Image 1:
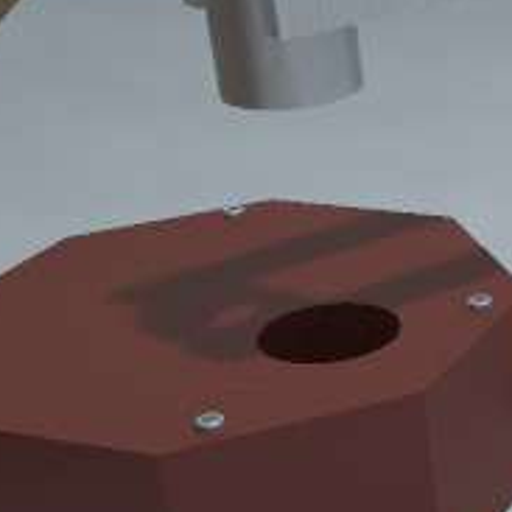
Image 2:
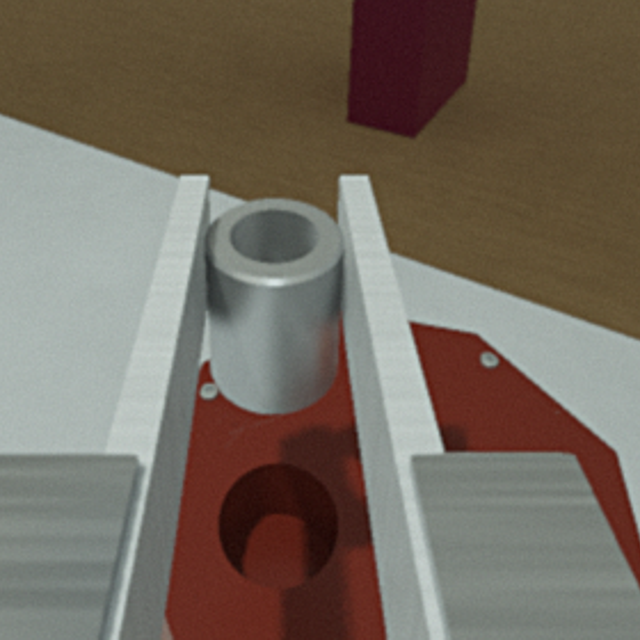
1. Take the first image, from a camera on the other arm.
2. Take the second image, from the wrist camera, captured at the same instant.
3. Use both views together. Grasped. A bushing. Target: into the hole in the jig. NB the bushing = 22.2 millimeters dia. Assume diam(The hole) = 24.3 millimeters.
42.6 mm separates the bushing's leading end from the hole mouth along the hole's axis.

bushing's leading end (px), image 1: (292, 88)
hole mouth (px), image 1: (329, 332)
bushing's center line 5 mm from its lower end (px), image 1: (287, 57)
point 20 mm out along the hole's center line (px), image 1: (312, 221)
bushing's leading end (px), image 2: (274, 358)
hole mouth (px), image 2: (278, 520)
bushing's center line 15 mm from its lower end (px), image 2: (274, 290)
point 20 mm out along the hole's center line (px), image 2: (278, 451)
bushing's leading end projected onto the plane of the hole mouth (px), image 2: (274, 517)
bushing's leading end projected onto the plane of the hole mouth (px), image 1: (328, 334)

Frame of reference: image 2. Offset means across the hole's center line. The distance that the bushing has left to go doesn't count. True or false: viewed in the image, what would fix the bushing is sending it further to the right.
True

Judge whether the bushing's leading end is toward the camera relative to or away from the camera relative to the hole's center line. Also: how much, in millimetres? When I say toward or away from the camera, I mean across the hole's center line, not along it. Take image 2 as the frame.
away, 0.5 mm

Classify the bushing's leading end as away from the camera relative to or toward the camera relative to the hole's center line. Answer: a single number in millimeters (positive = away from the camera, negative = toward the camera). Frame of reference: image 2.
0.5

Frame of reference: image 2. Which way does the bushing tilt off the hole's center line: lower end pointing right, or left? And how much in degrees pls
0.0°

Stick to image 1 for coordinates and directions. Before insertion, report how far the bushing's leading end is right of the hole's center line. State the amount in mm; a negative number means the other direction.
-0.1

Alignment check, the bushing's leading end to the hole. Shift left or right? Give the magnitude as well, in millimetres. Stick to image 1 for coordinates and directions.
right, 0.1 mm
